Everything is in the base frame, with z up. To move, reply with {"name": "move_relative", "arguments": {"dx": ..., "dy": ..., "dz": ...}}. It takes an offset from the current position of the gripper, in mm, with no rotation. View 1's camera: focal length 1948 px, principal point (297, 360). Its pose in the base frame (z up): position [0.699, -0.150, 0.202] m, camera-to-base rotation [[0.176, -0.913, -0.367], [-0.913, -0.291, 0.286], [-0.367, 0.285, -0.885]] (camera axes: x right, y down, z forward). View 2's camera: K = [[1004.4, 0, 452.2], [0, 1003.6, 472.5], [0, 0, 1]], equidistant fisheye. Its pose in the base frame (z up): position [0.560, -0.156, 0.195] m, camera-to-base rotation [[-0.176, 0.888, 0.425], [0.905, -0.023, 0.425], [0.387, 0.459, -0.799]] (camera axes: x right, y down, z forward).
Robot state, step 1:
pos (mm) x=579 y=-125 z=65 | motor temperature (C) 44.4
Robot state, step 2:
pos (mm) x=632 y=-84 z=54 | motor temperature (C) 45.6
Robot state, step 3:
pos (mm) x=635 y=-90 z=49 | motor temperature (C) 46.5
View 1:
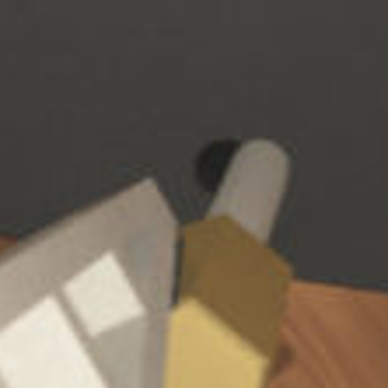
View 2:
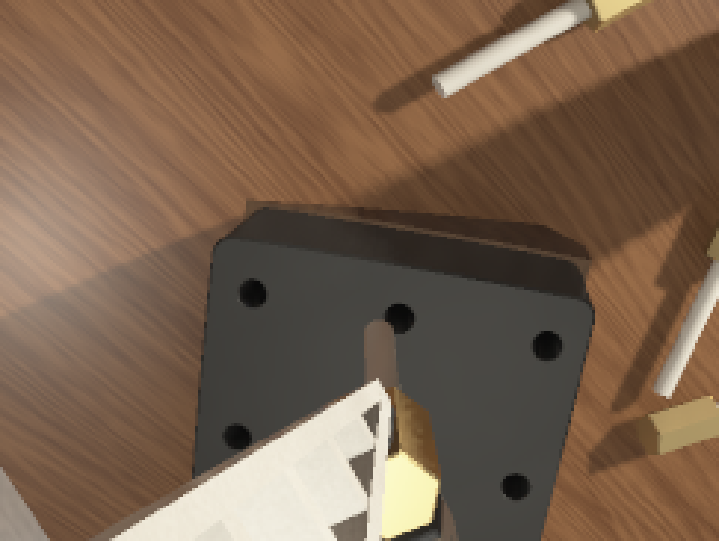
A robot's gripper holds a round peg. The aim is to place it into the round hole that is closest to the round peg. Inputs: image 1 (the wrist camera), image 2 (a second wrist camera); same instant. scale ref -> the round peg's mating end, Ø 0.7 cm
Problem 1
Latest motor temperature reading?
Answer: 46.5 C
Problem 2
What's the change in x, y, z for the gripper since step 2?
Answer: x=3 y=-6 z=-5
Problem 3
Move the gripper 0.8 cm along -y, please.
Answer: {"name": "move_relative", "arguments": {"dx": 0, "dy": -8, "dz": 0}}
